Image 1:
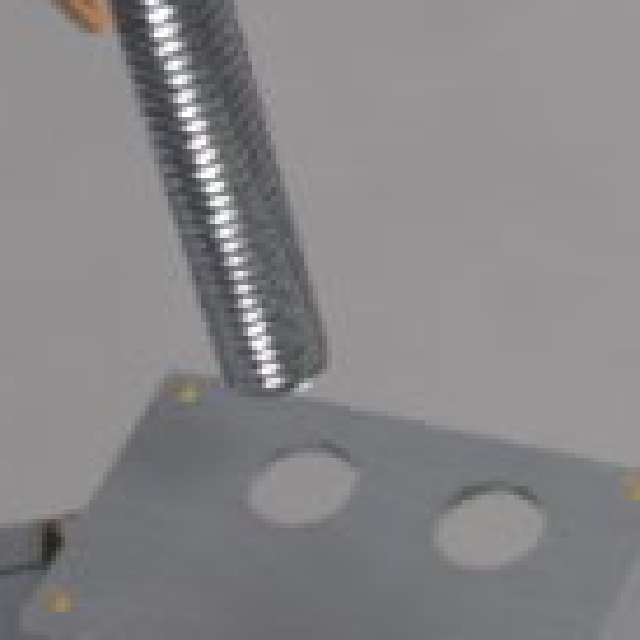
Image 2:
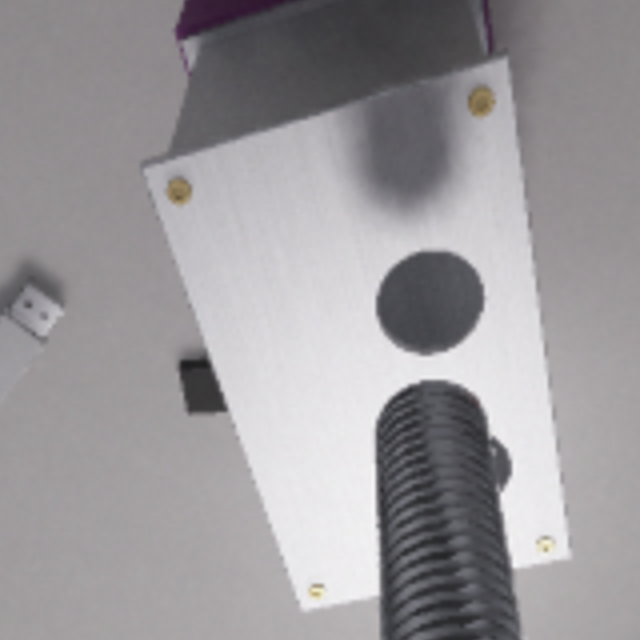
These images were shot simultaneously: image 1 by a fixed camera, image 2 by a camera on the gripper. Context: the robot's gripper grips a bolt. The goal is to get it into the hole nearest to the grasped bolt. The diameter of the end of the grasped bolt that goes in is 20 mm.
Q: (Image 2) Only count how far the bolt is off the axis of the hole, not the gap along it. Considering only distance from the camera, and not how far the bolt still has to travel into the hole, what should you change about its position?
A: Move it closer to the camera
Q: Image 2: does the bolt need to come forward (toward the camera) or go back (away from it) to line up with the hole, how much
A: forward, 4 mm
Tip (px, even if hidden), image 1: (276, 364)
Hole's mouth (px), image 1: (301, 482)
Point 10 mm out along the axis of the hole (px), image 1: (291, 447)
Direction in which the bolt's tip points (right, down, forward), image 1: [0.09, 0.64, 0.76]
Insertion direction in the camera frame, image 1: [0.08, 0.64, 0.76]
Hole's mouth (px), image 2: (430, 304)
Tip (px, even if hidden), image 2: (430, 429)
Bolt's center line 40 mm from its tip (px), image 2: (444, 574)
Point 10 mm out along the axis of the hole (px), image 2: (432, 329)
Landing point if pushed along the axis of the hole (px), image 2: (420, 326)
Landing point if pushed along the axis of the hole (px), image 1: (314, 496)
